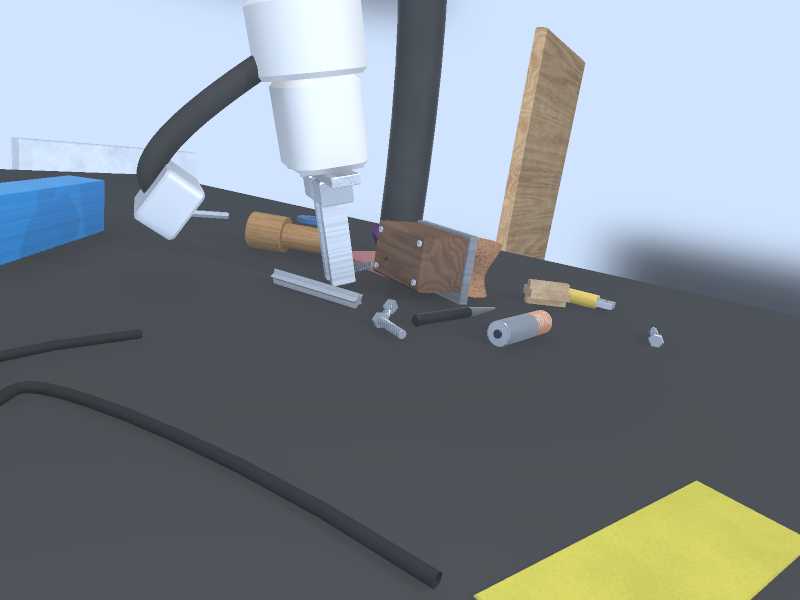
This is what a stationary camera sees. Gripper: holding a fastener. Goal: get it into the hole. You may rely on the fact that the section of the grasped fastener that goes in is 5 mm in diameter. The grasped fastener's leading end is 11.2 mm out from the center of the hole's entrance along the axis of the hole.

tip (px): (371, 265)
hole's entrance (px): (386, 261)
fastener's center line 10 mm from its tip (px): (357, 268)
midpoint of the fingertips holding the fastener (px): (340, 280)
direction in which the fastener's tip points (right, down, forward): [0.92, -0.23, 0.32]
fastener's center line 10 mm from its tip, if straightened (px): (358, 264)
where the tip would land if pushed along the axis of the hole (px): (385, 265)
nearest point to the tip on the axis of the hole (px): (372, 261)
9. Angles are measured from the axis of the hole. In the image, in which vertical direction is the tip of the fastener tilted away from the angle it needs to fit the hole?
Up
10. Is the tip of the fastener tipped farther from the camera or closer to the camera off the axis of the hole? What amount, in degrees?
closer, 14 deg
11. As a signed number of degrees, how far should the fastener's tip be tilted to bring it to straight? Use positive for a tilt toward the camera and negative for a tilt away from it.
-14°
